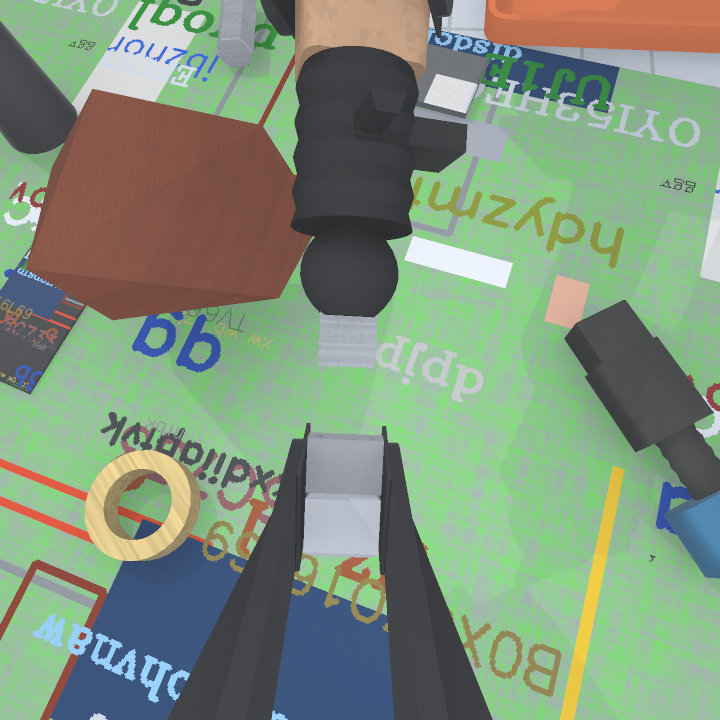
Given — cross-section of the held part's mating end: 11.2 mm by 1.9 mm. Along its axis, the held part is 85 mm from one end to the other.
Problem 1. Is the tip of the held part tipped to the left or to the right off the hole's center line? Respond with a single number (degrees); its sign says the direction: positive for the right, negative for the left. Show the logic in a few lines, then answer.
Tip at (346, 366)
50 mm back along its center line: (356, 102)
If it were straight, that would be at (358, 95)
The difference has a component of 0.9 px to the left
At about 5.38 px/mm, that's 0.9 / 5.38 = 0.2 mm
Its rear end leans asin(0.2 / 50) = 0° that way
Answer: 0
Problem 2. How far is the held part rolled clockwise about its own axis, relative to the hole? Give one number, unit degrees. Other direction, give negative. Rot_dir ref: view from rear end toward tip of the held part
-13
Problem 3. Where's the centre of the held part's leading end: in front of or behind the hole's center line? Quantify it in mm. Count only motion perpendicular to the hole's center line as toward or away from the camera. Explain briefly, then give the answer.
Tip at (346, 366), hole at (345, 436)
Gap along the axis ≈ 13.8 mm
Pushed straight in, it lands at (342, 437)
Its miss has a component of 0.7 px toward the viewer
Scale that way ≈ 1.23 px/mm
Offset = 0.7 / 1.23 = 0.6 mm
Answer: in front, 0.6 mm
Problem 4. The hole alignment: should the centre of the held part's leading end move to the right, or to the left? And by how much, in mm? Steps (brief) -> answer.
Tip at (346, 366), hole at (345, 436)
Gap along the axis ≈ 13.8 mm
Pushed straight in, it lands at (342, 437)
Its miss has a component of 3.1 px to the left
Scale that way ≈ 5.12 px/mm
Offset = 3.1 / 5.12 = 0.6 mm
Answer: right, 0.6 mm
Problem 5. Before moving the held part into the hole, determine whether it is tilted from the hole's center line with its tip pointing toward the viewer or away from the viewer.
toward
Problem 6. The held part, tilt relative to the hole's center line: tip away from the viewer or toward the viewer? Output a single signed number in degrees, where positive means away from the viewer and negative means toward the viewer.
-4
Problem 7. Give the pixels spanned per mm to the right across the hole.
5.1
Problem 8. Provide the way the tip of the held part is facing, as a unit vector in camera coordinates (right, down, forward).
[-0.04, 1.00, 0.04]
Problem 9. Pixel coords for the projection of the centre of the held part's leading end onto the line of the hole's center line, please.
(349, 366)
